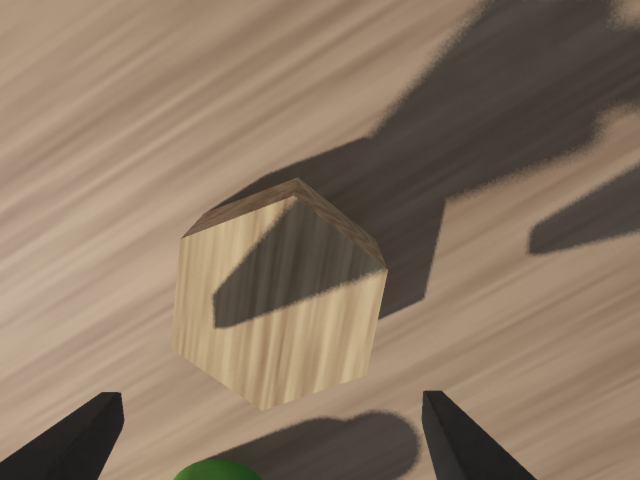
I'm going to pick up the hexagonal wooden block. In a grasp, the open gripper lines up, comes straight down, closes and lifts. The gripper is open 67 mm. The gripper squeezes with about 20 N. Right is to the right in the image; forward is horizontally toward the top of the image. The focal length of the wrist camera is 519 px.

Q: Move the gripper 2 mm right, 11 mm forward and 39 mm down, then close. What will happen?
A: It's held firmly, and lifts cleanly.
